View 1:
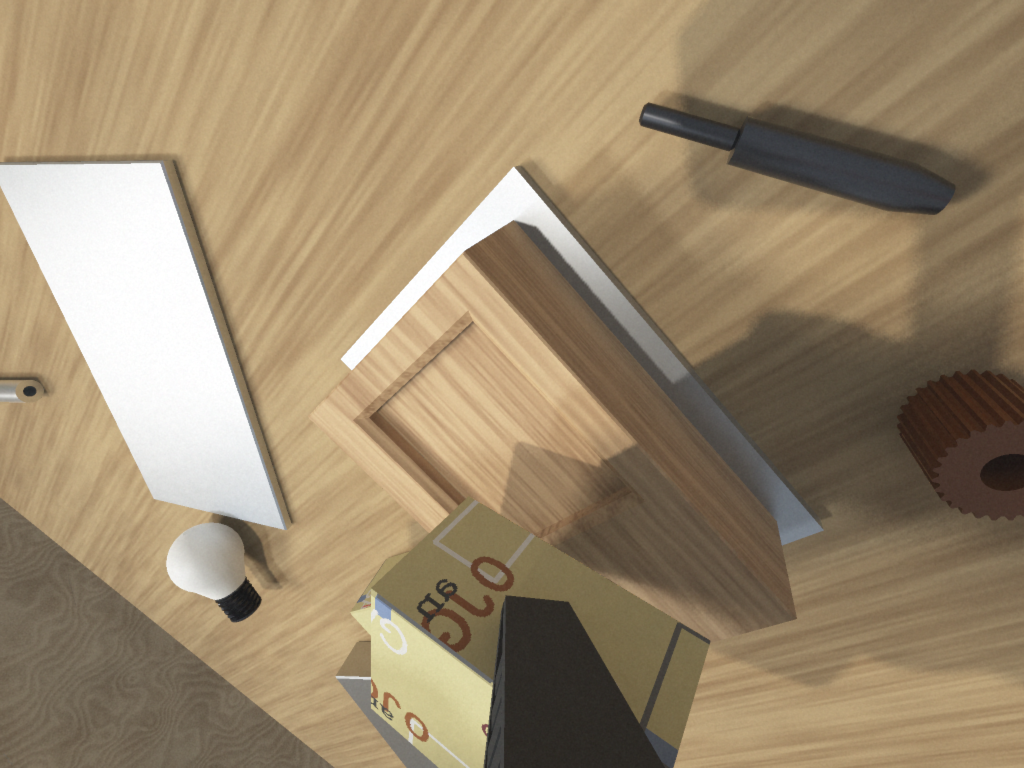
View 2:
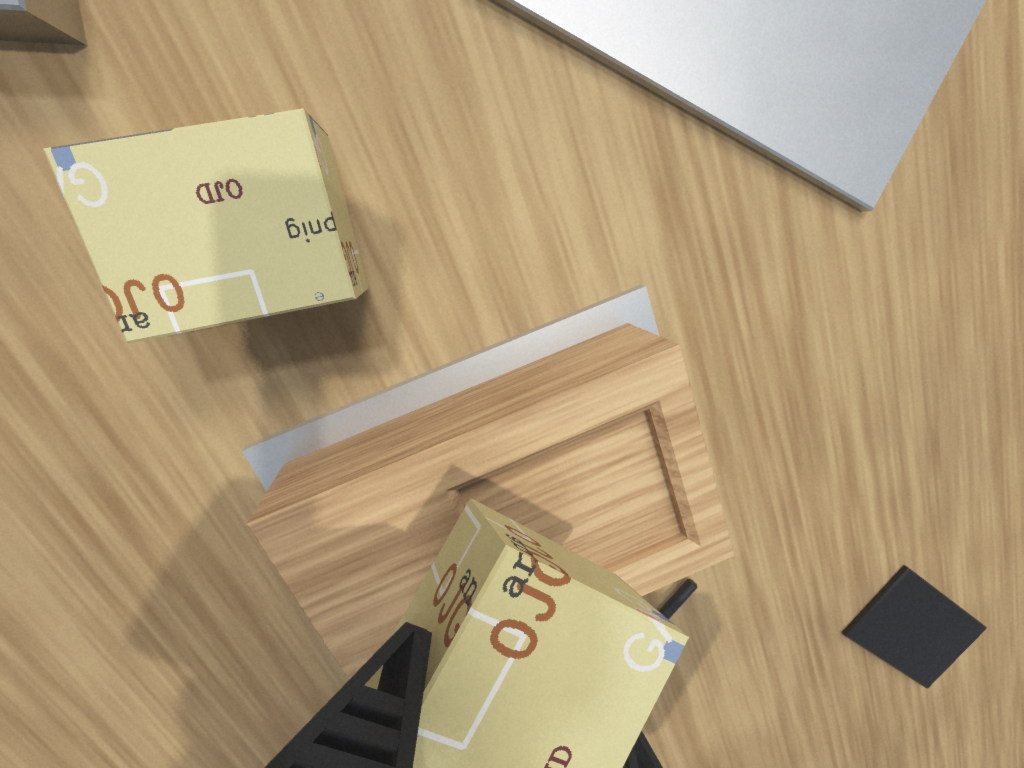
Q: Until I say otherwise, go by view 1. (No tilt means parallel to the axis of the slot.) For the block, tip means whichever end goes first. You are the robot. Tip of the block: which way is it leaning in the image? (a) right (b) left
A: a
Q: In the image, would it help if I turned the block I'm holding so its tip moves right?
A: No
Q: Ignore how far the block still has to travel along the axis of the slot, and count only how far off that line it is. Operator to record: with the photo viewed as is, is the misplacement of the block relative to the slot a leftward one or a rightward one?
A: Rightward
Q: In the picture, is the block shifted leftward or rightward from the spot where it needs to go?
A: It's shifted rightward.
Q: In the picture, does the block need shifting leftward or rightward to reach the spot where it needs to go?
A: It needs shifting leftward.
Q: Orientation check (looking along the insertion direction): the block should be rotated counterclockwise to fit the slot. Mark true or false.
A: False
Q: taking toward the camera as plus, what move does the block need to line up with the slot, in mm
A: +12 mm
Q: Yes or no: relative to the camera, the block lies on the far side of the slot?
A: Yes
